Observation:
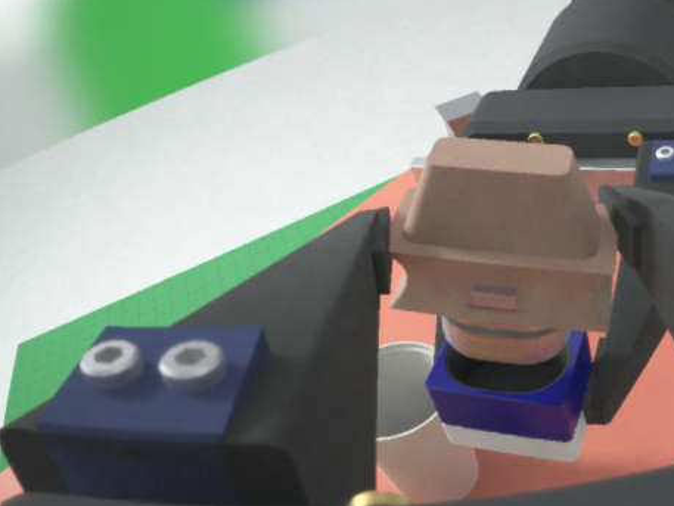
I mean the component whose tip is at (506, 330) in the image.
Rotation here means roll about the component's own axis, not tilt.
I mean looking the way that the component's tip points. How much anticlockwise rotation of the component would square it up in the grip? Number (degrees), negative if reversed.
18

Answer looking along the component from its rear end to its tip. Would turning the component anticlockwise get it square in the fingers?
Yes

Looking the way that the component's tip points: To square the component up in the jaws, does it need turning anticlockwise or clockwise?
Anticlockwise
